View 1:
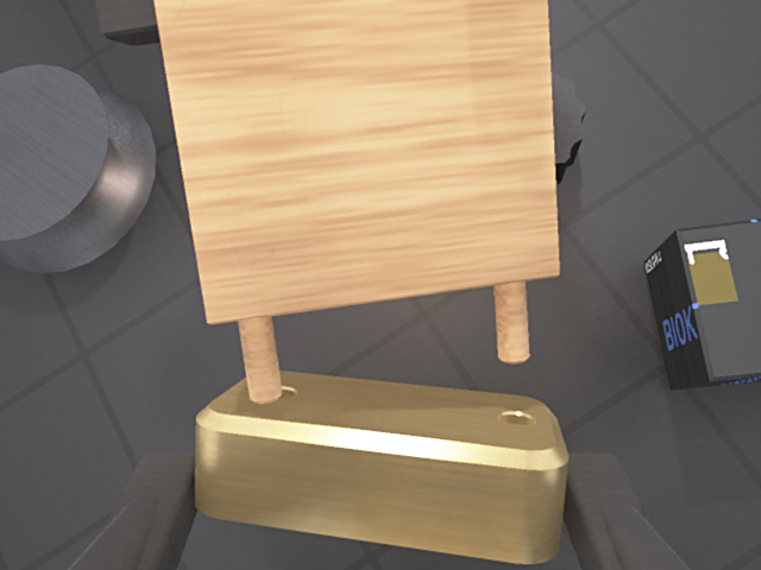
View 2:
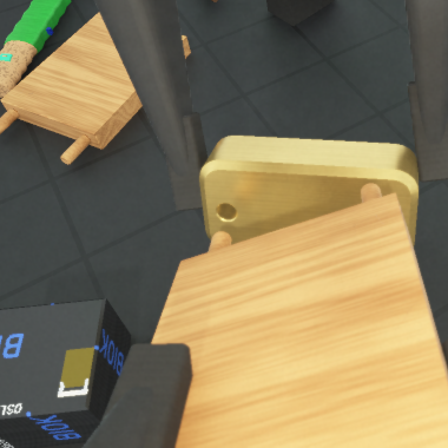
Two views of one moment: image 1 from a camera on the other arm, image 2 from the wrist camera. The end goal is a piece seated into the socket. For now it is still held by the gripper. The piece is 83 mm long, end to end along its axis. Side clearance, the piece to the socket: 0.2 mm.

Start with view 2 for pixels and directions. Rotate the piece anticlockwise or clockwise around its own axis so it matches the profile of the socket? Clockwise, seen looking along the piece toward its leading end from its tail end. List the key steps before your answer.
Across its leading end, its midline runs from [213, 241] to [379, 188]
Matched to the socket, that would run from [206, 216] to [383, 214]
So it's rolled about 19° anticlockwise
Answer: clockwise
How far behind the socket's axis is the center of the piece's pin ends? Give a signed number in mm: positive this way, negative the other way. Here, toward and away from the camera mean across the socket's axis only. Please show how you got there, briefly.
View 2: leading end at [295, 215], socket at [300, 217]
View 1: leading end at [393, 378], socket at [394, 404]
Let g be the gap along the axis, d the offset away from view 2's camera, and s the offset to the right in view 2
s ≈ -1.4 mm
In view 2 it looks -0.2 mm out along the axis: 0.58 g + 0.81 d + 0.01 s = -0.2
In view 1 it looks 4.0 mm out along the axis: 0.95 g + 0.3 d + 0.12 s = 4.0
Solving: g = 5.8 mm, d = -4.4 mm
Answer: -4.4
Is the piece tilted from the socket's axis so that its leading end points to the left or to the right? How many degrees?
left, 6°
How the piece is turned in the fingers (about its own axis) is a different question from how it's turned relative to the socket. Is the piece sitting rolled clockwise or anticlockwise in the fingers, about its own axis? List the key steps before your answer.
Across its leading end, its midline runs from [213, 241] to [379, 188]
Square in the fingers, that would run from [206, 216] to [383, 214]
So it's rolled about 19° anticlockwise
Answer: anticlockwise
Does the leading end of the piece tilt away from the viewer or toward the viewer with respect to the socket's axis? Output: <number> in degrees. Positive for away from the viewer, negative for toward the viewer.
+7
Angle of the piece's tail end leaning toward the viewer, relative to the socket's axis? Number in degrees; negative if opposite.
+7
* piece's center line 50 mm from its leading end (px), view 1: [359, 48]
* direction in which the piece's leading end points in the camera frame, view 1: [0.10, 0.97, 0.20]
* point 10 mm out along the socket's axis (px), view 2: [293, 239]
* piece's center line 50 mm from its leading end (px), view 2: [287, 350]
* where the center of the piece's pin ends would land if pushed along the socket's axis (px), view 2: [298, 202]
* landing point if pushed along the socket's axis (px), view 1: [391, 413]
